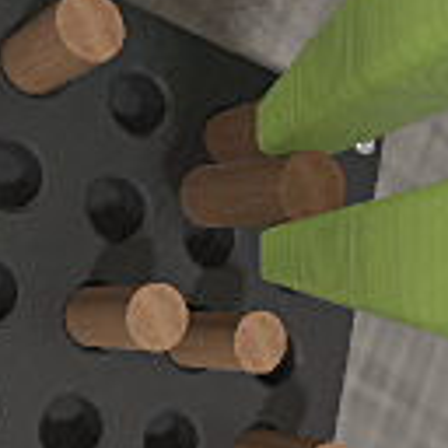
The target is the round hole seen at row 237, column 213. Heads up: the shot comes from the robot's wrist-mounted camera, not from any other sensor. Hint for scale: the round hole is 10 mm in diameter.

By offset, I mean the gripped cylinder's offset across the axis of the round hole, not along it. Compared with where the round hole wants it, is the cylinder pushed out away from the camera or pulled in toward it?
Pulled in
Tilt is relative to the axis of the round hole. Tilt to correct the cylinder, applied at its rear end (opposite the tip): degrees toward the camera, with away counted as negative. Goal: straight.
-9°
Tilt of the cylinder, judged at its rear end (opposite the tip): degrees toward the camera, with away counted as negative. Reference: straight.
9°
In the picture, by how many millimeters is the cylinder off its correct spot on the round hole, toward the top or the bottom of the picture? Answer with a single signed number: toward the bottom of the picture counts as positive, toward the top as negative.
-6.6 mm
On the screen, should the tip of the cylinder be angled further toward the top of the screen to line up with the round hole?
No
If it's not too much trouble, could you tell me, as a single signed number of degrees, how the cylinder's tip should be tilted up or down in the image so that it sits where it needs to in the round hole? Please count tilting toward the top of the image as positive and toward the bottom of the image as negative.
-3°
